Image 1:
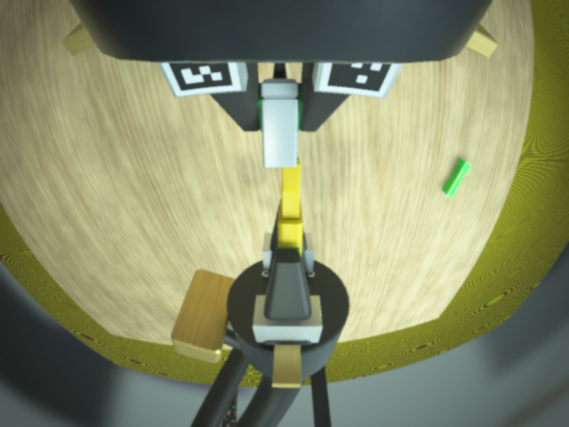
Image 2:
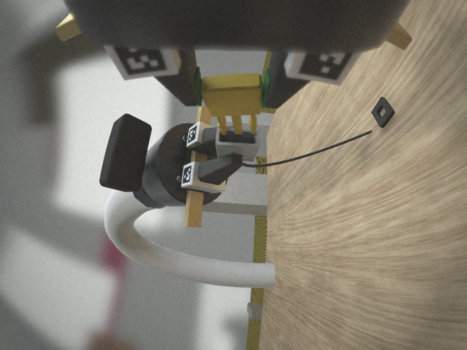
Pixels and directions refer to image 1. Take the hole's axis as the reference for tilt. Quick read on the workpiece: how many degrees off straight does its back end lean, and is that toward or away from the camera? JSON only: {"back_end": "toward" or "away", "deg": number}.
{"back_end": "toward", "deg": 8}

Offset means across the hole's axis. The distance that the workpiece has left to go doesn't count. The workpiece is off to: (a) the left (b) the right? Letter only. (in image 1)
b
